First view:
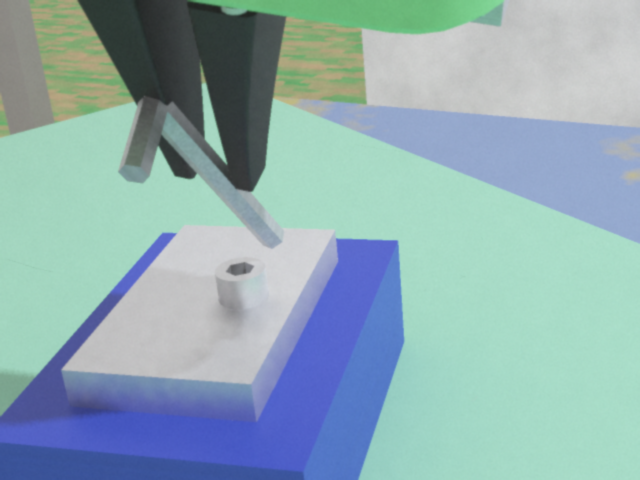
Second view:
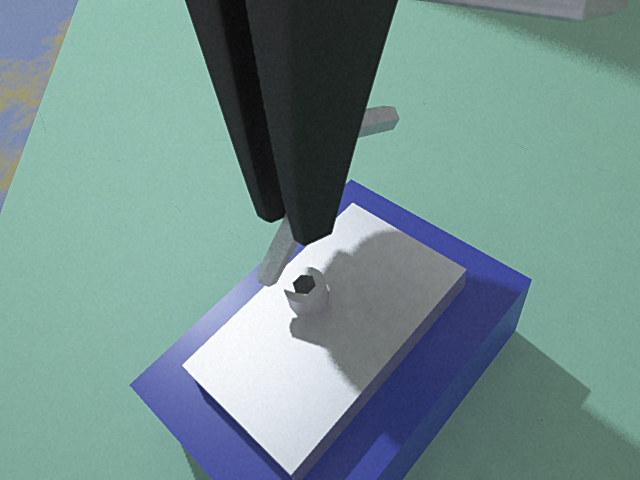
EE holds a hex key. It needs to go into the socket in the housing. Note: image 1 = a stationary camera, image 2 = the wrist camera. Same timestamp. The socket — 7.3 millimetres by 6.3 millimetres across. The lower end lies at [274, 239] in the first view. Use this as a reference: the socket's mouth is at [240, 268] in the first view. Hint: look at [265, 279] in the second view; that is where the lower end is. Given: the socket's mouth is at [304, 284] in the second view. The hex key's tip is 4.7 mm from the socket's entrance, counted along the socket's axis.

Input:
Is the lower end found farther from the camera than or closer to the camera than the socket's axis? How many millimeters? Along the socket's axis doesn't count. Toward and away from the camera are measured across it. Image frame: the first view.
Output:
farther, 4.2 mm

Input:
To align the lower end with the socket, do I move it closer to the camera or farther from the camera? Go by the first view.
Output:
closer

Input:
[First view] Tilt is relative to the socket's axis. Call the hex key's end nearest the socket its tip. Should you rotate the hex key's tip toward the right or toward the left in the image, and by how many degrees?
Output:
Toward the left, 24.6°

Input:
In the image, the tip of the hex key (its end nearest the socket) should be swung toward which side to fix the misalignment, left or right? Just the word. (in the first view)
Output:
left

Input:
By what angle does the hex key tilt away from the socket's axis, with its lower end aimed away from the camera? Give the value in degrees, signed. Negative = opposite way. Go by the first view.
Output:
24.1

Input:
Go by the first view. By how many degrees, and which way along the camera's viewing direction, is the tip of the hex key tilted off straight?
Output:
24.1° away from the camera
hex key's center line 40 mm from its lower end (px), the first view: [186, 140]
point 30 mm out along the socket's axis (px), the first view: [224, 153]
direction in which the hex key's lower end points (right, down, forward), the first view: [0.44, 0.54, 0.72]
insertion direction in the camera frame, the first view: [0.09, 0.90, 0.43]
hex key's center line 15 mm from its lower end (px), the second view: [284, 243]
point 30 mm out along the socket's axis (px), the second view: [282, 218]
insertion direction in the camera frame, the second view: [0.15, 0.60, 0.79]
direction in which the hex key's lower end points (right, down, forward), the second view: [-0.40, 0.69, 0.60]
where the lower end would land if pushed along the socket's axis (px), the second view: [269, 288]
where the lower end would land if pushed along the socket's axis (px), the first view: [276, 256]
